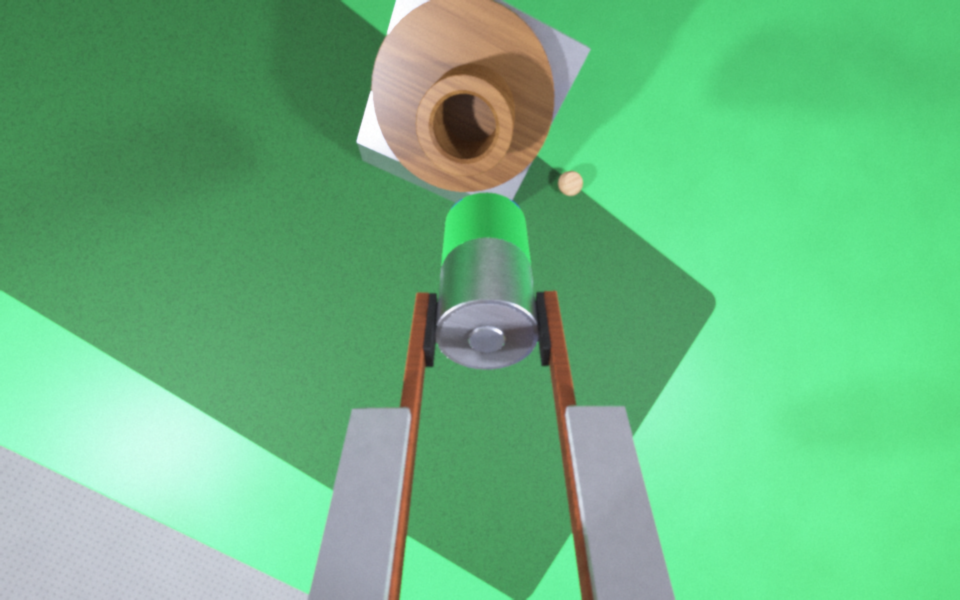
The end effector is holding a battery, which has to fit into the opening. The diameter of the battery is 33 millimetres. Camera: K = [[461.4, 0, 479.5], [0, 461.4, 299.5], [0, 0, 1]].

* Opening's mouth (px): [463, 128]
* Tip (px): [485, 227]
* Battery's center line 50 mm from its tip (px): [486, 313]
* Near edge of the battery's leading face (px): [498, 193]
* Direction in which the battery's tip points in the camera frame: [0.00, -0.69, 0.72]
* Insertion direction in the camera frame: [0.09, -0.56, 0.82]
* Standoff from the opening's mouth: 77.2 mm
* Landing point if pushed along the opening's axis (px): [497, 166]
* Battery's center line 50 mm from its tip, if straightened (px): [472, 294]
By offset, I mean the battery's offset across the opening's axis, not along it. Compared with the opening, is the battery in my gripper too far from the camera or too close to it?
It's too far from the camera.
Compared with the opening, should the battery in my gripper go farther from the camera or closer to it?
It should go closer to the camera.
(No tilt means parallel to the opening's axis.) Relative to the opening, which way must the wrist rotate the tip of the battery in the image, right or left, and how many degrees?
Right, 8 degrees
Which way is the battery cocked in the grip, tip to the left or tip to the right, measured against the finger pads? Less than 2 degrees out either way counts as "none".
none
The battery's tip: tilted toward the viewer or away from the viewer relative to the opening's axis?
Toward
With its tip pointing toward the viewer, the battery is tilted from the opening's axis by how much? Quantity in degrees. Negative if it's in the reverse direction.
7
